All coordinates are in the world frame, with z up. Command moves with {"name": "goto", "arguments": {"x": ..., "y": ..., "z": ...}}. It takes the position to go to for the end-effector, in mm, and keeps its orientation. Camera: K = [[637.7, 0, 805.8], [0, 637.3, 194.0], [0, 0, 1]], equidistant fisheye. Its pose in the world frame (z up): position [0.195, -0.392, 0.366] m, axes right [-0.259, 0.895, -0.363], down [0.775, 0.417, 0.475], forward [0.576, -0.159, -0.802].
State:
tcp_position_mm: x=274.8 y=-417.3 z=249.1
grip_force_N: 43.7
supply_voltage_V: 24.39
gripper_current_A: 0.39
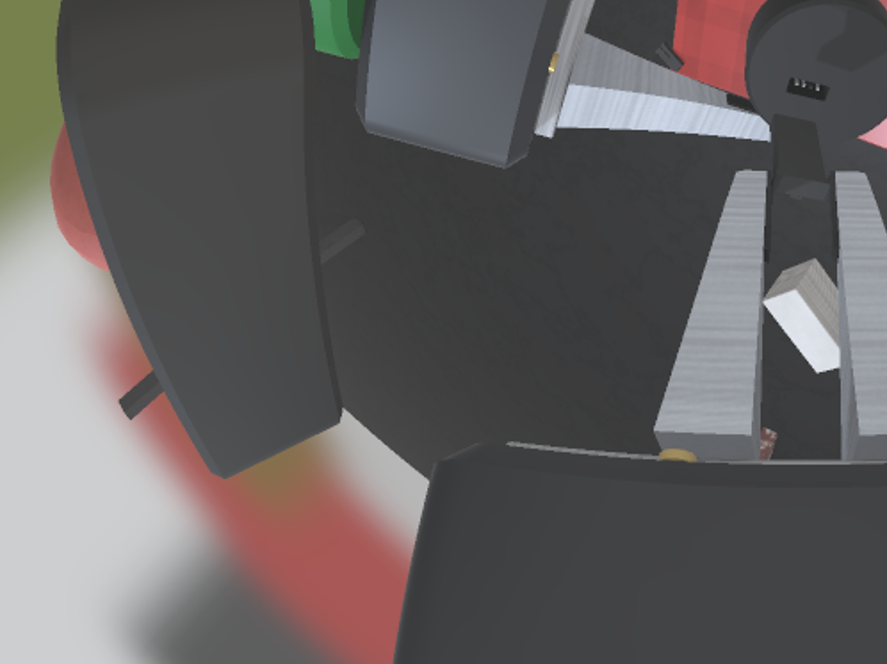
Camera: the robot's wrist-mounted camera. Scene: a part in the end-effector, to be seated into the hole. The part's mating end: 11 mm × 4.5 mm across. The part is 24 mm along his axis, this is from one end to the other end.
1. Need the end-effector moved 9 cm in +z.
{"name": "goto", "arguments": {"x": 274.8, "y": -417.3, "z": 339.1}}

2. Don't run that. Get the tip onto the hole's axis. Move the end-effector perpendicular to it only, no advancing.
{"name": "goto", "arguments": {"x": 272.8, "y": -413.3, "z": 247.2}}
